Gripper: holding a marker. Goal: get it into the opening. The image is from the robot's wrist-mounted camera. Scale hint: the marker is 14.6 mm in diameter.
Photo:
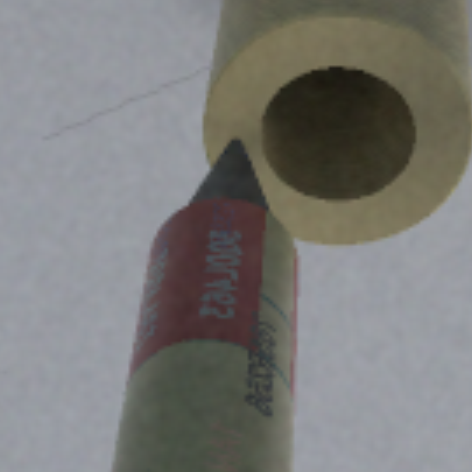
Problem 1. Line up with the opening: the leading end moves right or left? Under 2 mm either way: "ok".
Right
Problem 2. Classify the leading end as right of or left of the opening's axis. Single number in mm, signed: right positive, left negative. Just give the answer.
-11
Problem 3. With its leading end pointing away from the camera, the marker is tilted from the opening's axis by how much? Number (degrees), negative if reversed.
6
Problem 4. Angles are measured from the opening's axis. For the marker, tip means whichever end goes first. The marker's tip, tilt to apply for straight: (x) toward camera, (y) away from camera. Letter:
x
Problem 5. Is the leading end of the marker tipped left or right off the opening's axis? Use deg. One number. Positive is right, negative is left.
-1
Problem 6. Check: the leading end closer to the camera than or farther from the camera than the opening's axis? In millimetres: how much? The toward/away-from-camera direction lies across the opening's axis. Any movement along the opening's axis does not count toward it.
2 mm farther
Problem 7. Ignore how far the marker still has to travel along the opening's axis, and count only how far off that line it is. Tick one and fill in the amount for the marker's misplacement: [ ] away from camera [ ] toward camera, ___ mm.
Away from camera, 2 mm
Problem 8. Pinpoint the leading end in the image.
(236, 143)
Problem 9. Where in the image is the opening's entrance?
(337, 135)
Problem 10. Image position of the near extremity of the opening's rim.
(345, 67)
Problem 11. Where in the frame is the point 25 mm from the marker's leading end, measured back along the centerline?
(224, 253)
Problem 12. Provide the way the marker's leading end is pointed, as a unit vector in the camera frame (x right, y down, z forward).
[0.07, -0.52, 0.85]
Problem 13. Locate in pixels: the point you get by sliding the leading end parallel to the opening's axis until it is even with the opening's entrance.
(236, 142)
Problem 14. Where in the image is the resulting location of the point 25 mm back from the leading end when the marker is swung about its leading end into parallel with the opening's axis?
(218, 274)
